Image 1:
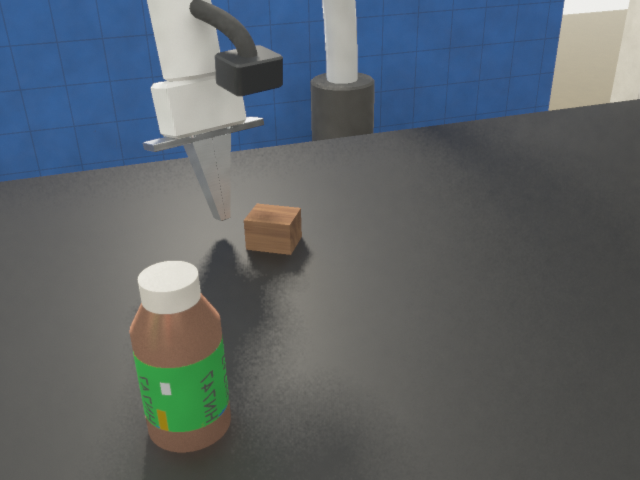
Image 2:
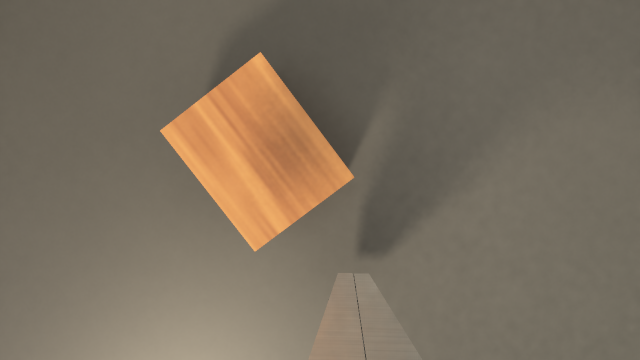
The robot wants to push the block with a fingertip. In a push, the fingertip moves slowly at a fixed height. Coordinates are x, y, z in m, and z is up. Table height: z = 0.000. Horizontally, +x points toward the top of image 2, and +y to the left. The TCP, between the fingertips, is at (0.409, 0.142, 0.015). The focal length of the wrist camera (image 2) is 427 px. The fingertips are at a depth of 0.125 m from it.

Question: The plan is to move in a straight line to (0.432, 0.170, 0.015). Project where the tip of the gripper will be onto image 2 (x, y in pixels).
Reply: (255, 214)

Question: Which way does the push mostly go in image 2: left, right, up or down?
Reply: left

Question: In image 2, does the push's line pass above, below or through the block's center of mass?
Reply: Below it

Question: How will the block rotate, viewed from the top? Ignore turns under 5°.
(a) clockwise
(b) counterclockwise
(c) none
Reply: a
